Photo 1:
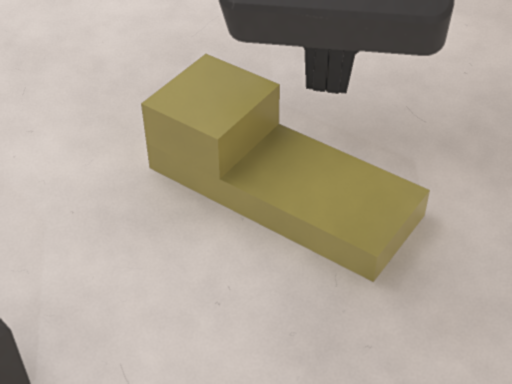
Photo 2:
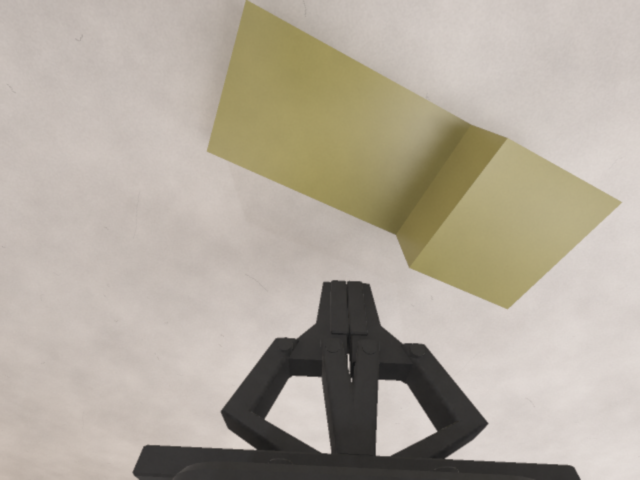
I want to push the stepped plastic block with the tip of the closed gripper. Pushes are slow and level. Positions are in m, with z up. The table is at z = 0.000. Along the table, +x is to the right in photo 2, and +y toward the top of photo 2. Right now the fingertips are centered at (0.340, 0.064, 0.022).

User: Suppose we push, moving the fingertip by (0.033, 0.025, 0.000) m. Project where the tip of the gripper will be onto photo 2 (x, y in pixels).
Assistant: (437, 239)

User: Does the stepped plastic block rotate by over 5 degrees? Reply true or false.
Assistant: true

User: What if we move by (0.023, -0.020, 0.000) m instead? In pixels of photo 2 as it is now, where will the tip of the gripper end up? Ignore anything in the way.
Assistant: (394, 328)

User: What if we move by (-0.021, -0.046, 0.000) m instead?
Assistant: (299, 363)

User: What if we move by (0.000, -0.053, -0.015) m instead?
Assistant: (339, 350)
